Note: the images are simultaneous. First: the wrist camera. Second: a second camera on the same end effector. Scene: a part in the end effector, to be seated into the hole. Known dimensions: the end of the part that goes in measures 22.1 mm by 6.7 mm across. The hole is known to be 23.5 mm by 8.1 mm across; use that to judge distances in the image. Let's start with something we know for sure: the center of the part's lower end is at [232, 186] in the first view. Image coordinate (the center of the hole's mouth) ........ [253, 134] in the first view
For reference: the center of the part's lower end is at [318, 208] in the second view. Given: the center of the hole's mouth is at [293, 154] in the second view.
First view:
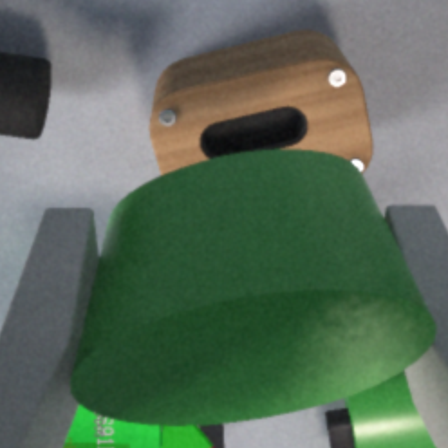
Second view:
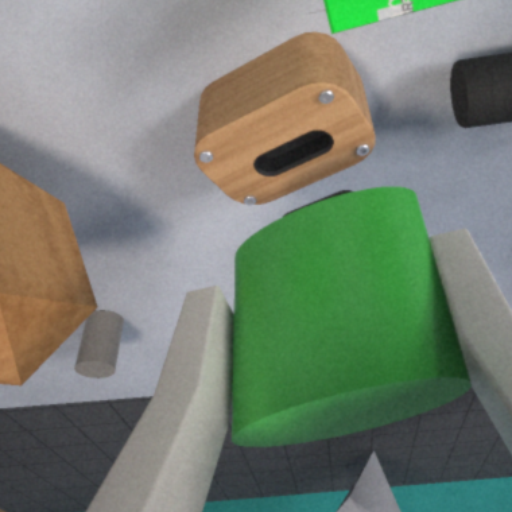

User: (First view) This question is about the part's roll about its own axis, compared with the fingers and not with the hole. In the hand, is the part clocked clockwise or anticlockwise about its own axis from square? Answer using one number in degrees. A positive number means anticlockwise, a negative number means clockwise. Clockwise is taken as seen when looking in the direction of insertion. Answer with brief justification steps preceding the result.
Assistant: Across its tip, its midline runs from [182, 196] to [283, 175]
Square in the fingers, that would run from [181, 186] to [284, 185]
So it's rolled about 12° anticlockwise
So: 12
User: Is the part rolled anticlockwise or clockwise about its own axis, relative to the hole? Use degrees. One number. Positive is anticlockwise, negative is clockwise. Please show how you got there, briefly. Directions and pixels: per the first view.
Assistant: Across its tip, its midline runs from [182, 196] to [283, 175]
Matched to the hole, that would run from [182, 197] to [283, 174]
So it's rolled about 1° clockwise
So: -1
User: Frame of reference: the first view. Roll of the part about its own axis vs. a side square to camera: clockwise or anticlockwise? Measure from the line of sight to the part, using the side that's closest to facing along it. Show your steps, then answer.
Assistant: Across its tip, its midline runs from [182, 196] to [283, 175]
Square to the camera, that would run from [181, 190] to [284, 181]
So it's rolled about 7° anticlockwise
So: anticlockwise
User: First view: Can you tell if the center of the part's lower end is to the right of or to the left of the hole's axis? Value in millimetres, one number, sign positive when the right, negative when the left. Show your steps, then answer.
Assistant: Tip at [232, 186], hole at [253, 134]
Gap along the axis ≈ 23.9 mm
Pushed straight in, it lands at [227, 139]
Its miss has a component of 26.5 px to the left
Scale that way ≈ 4.33 px/mm
Offset = 26.5 / 4.33 = 6.1 mm
So: -6.1
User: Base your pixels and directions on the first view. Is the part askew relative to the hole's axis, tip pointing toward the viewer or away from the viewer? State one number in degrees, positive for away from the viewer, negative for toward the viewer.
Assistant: 0
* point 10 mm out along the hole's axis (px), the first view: [257, 151]
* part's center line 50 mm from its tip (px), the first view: [248, 348]
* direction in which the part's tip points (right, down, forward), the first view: [0.01, -0.35, 0.94]
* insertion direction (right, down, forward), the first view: [0.00, -0.35, 0.94]
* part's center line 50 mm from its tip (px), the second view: [342, 403]
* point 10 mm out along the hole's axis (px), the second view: [294, 178]
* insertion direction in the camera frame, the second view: [-0.05, -0.73, 0.68]
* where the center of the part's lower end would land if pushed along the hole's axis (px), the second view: [311, 145]
